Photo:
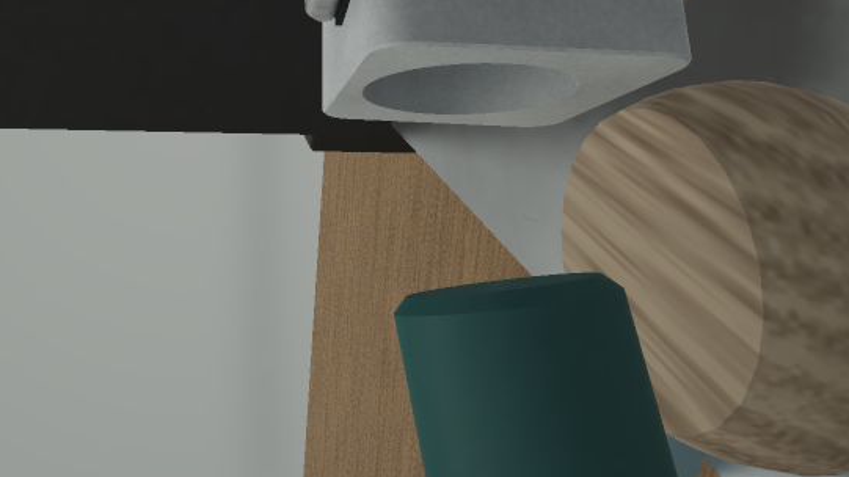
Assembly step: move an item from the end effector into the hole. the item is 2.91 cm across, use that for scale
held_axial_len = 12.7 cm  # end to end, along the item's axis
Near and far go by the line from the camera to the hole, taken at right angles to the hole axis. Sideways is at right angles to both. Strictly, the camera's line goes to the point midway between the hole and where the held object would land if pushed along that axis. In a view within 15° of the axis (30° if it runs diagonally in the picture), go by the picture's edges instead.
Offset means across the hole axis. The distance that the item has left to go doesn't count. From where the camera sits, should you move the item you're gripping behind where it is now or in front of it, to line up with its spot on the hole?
Behind

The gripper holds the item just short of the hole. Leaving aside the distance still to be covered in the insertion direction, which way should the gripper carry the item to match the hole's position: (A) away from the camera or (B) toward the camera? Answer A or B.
A

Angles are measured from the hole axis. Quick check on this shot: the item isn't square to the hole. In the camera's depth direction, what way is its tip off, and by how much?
Toward the camera, 3.7°

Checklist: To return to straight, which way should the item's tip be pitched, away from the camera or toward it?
The tip should be pitched 3.7° away from the camera.

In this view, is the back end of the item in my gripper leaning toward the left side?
No

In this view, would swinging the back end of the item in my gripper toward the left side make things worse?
No

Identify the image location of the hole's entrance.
(465, 92)

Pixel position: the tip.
(499, 284)

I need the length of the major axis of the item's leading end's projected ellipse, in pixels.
197 px

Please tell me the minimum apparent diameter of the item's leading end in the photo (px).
11 px

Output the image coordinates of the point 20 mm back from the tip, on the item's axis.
(538, 448)

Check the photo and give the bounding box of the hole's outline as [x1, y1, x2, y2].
[362, 63, 578, 114]

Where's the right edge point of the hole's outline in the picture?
(578, 87)

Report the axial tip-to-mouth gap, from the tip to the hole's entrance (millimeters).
28.6 mm

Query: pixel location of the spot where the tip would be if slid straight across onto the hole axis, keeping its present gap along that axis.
(476, 284)

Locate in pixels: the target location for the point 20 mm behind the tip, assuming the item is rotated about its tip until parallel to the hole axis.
(510, 449)

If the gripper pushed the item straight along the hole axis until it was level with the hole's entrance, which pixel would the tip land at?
(485, 80)

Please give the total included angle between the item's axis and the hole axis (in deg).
10.2°
